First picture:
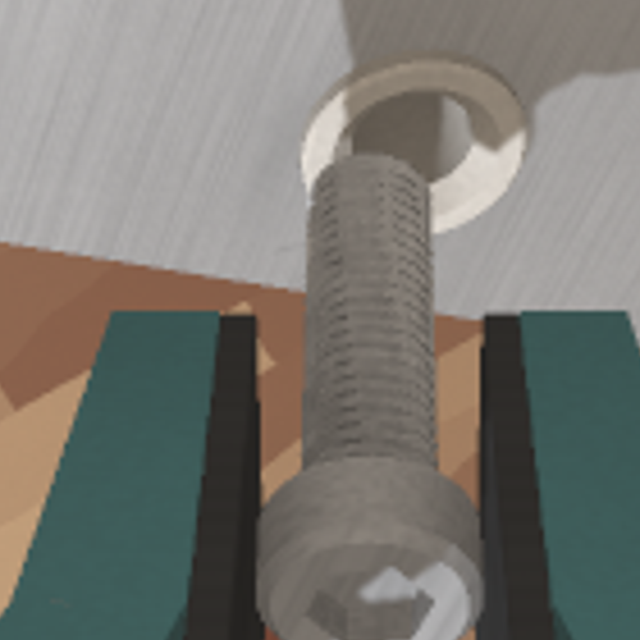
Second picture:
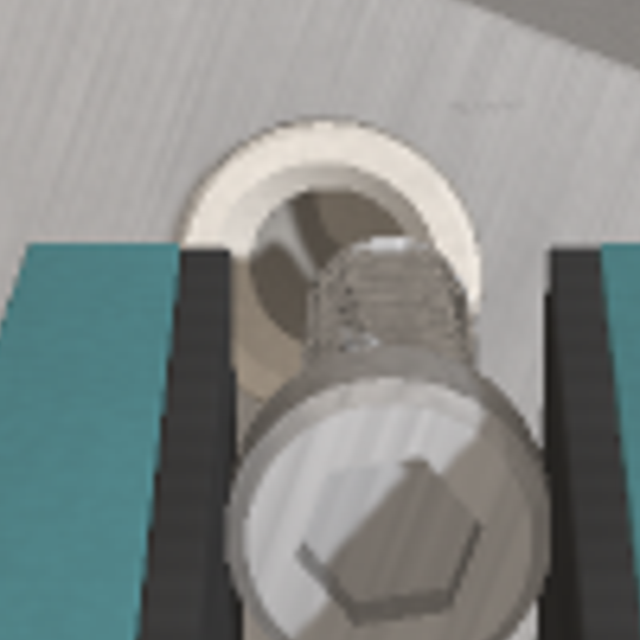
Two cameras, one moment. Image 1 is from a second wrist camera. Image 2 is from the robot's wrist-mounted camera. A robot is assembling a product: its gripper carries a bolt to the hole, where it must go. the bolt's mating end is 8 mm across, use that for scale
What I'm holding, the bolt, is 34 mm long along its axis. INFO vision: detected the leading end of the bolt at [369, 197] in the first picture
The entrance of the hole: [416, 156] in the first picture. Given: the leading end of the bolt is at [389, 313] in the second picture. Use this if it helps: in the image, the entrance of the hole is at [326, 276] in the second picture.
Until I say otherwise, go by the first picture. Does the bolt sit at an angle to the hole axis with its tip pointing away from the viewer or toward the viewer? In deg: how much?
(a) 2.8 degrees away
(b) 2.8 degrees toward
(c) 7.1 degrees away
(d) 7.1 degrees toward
a

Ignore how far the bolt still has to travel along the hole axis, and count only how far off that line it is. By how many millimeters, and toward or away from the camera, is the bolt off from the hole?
1.4 mm toward the camera.

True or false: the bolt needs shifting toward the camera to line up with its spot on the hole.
False

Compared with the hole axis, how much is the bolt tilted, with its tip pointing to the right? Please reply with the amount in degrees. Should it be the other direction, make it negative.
8.6

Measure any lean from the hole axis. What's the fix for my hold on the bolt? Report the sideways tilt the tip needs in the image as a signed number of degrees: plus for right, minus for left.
-8.6°
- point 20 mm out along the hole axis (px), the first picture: [473, 372]
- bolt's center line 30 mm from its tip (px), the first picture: [369, 551]
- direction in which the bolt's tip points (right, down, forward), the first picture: [0.00, -0.72, 0.70]
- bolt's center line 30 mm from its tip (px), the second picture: [389, 509]
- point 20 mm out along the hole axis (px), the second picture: [245, 379]
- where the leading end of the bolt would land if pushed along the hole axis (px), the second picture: [402, 293]
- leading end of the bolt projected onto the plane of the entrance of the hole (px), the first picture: [359, 154]

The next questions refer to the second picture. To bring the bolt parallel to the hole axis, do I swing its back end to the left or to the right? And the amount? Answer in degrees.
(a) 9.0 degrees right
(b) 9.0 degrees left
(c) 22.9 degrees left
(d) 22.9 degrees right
b
